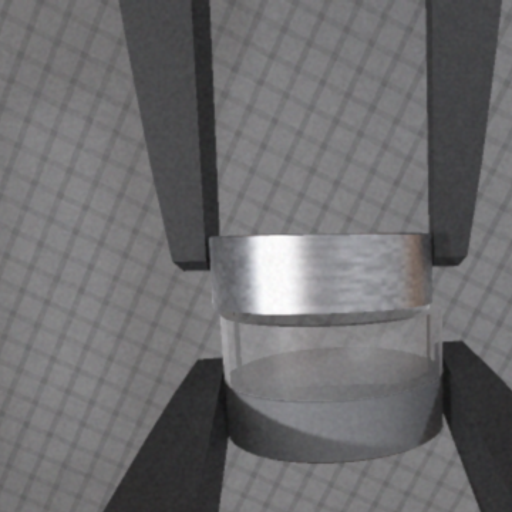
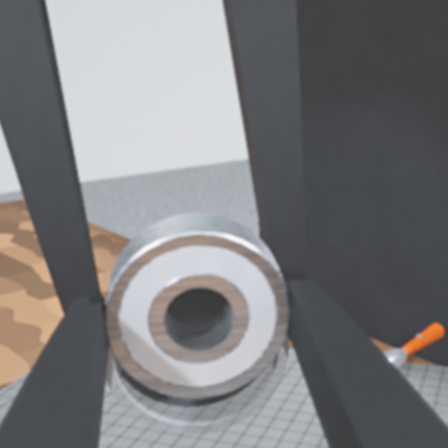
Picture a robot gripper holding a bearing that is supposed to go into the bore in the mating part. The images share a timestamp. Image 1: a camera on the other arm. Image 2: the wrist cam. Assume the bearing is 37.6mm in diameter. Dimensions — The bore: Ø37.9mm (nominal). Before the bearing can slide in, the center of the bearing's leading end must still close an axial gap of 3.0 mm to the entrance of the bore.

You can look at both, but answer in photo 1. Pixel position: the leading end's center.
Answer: [324, 303]
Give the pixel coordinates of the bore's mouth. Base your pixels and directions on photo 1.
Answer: [332, 307]
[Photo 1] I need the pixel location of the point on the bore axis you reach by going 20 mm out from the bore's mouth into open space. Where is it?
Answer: [328, 203]
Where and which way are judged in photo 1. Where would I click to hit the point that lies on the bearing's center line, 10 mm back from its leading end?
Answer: [322, 245]
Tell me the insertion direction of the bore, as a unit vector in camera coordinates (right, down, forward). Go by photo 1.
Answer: [0.02, 0.98, 0.19]
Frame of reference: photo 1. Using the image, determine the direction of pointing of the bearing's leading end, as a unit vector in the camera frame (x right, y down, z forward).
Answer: [0.02, 0.99, 0.13]
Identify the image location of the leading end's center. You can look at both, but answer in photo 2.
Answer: [196, 295]
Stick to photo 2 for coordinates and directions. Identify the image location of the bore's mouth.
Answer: [197, 352]
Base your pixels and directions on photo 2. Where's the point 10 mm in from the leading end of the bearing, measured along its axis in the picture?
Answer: [198, 315]
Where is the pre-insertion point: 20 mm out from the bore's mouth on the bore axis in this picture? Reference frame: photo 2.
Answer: [203, 395]
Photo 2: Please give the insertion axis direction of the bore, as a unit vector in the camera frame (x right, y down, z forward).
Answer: [-0.17, -0.30, 0.94]
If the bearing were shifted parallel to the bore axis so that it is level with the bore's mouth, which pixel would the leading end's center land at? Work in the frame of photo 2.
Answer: [195, 290]
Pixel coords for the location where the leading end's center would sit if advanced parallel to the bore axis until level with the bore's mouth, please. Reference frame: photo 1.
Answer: [325, 320]
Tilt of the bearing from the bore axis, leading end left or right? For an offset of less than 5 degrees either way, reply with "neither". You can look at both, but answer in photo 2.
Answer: neither
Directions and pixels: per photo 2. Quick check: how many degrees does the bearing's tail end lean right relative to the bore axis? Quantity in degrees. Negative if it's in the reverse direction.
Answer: -1
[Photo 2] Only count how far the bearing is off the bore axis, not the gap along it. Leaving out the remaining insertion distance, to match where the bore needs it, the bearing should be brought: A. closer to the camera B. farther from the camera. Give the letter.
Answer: B
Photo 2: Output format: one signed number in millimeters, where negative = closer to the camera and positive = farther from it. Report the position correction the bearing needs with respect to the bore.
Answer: 15
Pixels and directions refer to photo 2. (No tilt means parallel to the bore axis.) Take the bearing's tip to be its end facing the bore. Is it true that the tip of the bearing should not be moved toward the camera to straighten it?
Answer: Yes
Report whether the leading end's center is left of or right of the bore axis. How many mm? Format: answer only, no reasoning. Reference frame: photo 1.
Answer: Left, 1 mm
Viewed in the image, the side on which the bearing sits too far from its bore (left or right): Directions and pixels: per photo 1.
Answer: Left
